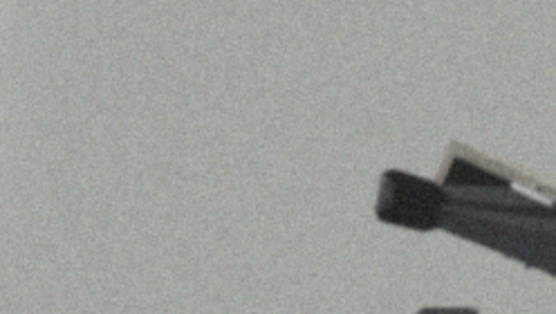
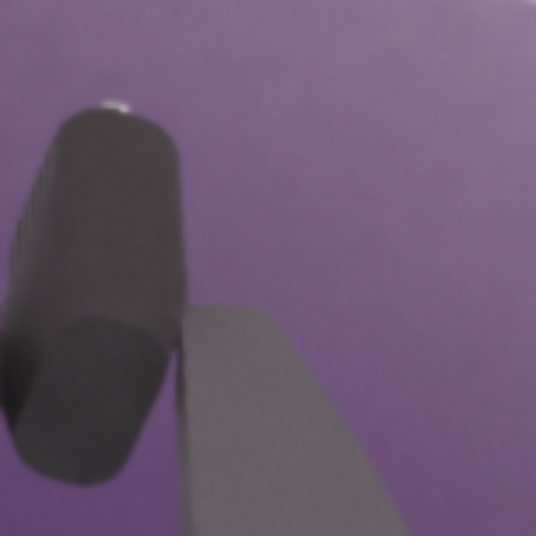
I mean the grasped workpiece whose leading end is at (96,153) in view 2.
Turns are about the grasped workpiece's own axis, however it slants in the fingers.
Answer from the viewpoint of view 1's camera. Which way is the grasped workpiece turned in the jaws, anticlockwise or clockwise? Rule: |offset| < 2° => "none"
anticlockwise
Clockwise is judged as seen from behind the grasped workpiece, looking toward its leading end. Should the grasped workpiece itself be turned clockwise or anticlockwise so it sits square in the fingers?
anticlockwise
